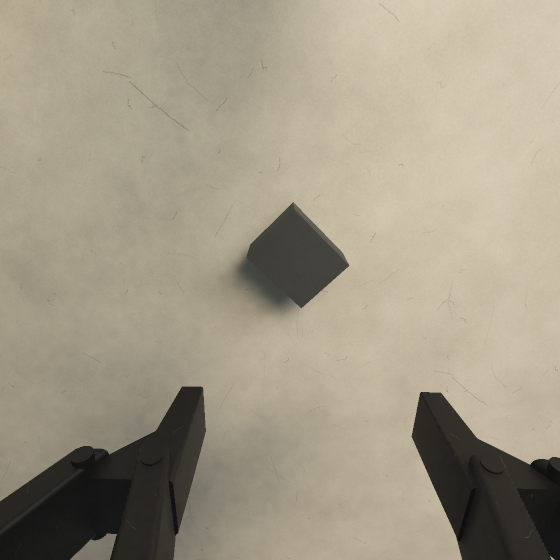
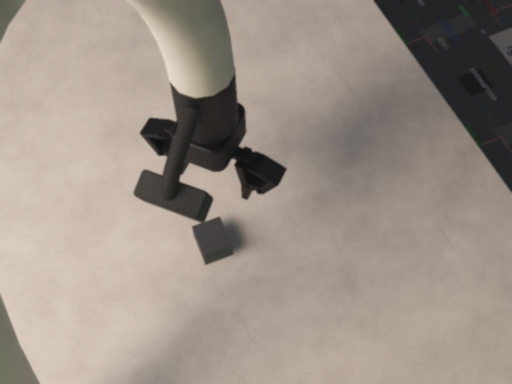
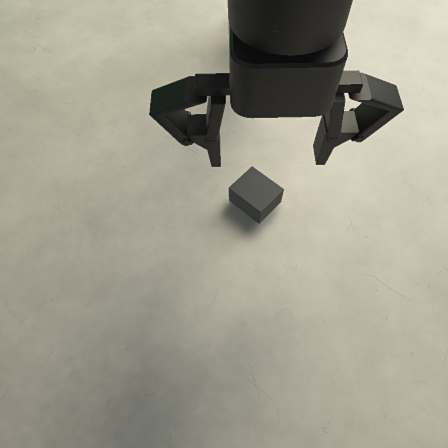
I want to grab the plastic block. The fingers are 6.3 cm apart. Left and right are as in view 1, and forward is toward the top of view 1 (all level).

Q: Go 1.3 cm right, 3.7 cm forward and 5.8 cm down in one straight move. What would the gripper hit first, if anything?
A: Nothing
